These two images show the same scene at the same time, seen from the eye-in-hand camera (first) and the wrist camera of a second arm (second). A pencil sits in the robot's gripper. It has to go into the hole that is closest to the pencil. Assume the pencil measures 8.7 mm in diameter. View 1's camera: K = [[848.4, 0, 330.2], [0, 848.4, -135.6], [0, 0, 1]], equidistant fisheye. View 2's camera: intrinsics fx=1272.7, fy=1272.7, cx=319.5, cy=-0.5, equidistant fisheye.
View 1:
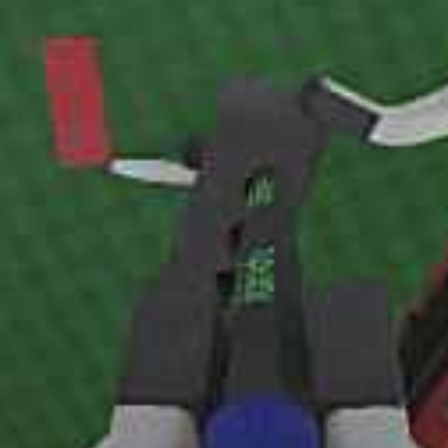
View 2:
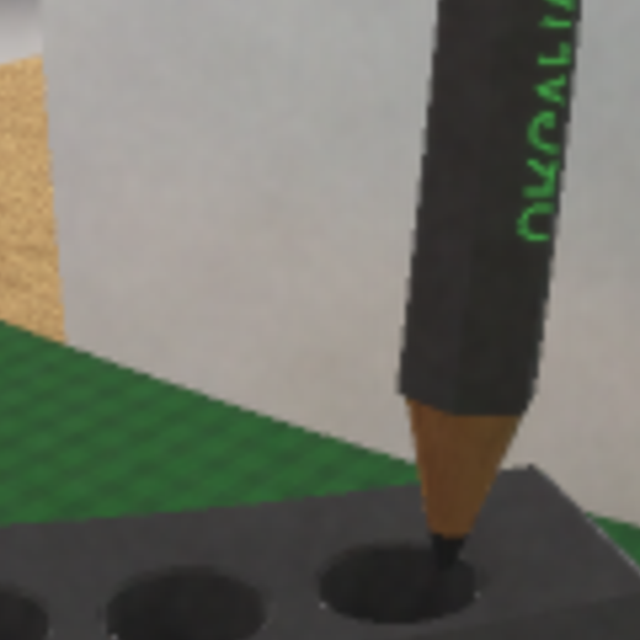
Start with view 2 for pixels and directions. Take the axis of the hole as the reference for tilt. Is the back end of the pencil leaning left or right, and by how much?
Right, 7°
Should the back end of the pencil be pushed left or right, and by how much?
Left, 7°
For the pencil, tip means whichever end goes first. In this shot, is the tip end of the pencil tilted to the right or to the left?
It's tilted to the left.
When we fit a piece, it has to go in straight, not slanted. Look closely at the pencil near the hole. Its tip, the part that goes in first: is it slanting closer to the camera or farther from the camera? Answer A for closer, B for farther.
A
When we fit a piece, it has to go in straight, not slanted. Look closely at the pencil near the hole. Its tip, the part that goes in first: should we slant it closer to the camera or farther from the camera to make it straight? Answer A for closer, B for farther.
B
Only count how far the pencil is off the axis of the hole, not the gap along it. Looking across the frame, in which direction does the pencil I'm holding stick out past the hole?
To the right.
